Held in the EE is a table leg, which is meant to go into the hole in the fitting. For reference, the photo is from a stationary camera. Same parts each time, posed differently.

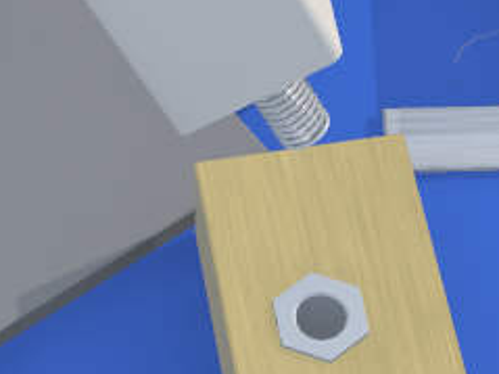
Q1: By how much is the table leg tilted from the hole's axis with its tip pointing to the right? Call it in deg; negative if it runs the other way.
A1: 30
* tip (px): [305, 130]
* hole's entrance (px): [321, 315]

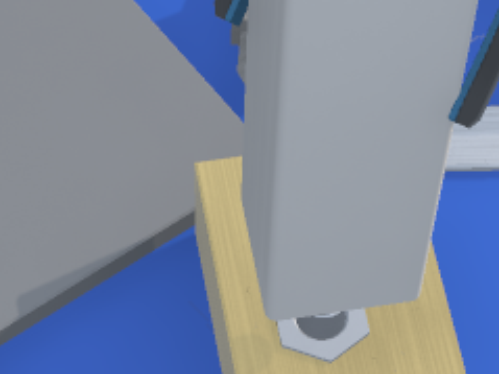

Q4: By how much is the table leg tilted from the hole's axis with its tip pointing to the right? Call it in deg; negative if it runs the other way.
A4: 0
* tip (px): [323, 298]
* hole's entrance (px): [321, 315]

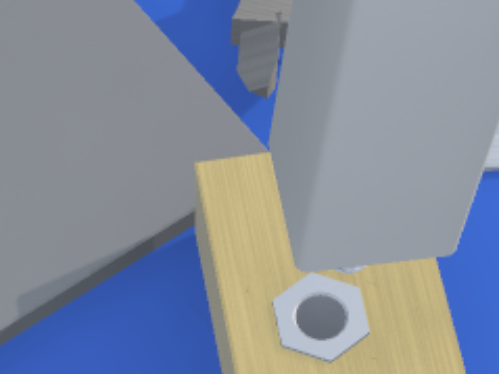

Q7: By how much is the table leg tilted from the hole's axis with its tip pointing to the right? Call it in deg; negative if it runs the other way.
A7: -4
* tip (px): [346, 253]
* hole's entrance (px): [321, 315]

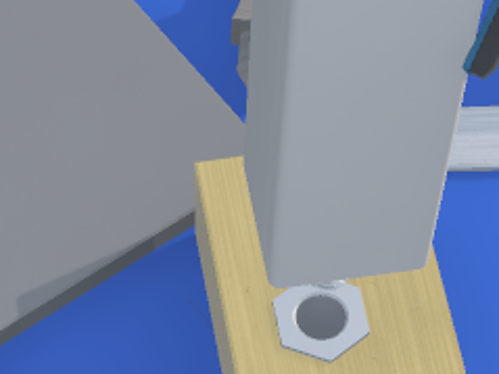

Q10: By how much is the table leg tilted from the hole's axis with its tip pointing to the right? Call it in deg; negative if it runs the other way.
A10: 0
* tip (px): [326, 270]
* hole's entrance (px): [321, 315]

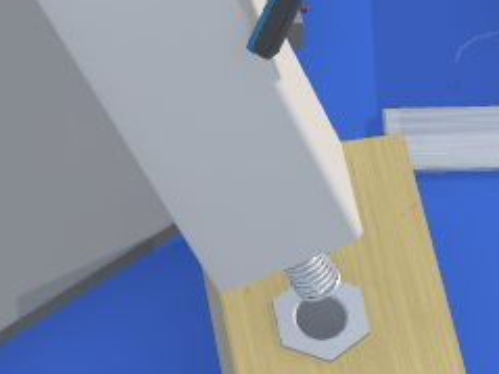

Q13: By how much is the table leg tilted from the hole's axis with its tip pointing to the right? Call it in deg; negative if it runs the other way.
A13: 25
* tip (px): [319, 284]
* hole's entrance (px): [321, 315]

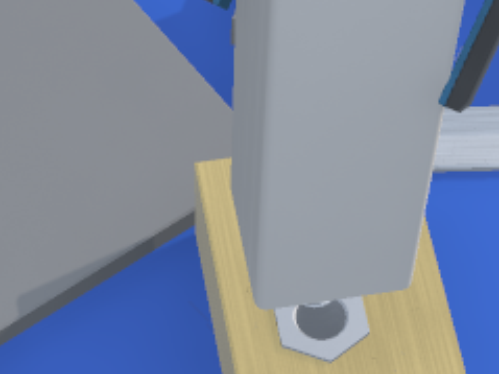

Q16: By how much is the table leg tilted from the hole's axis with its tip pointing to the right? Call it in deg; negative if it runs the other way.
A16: 0
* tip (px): [314, 287]
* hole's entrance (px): [321, 315]

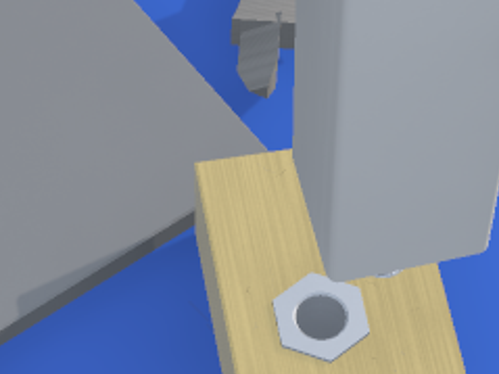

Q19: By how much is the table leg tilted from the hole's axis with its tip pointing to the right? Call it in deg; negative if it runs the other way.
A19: 2
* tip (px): [382, 257]
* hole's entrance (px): [321, 315]
